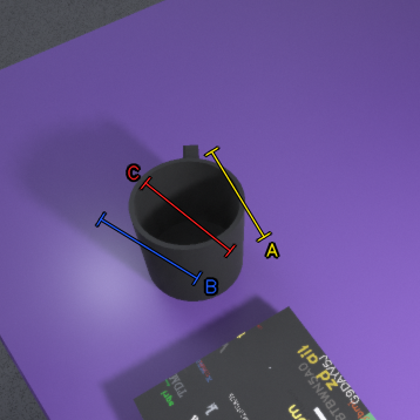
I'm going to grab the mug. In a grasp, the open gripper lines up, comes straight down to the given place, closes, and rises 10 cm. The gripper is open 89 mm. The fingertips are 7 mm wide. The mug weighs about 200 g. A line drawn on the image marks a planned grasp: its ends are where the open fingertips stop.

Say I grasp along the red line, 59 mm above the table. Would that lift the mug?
Yes
